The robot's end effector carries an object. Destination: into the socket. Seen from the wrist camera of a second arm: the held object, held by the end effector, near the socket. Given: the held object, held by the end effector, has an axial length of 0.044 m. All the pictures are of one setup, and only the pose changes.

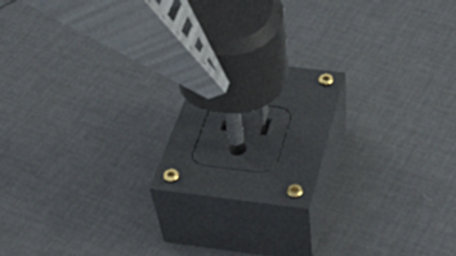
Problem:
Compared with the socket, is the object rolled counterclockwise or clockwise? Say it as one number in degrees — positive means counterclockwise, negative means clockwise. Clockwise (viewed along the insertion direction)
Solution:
0
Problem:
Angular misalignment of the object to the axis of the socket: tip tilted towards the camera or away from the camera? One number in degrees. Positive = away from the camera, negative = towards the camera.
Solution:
0
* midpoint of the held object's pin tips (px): (241, 127)

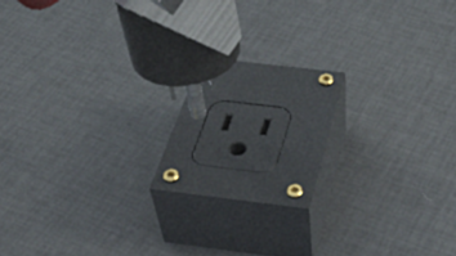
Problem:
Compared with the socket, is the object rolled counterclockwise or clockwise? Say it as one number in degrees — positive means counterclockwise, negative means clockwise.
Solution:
24
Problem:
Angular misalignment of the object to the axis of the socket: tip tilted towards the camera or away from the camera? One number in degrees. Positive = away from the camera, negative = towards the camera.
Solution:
1
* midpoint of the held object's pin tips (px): (195, 101)
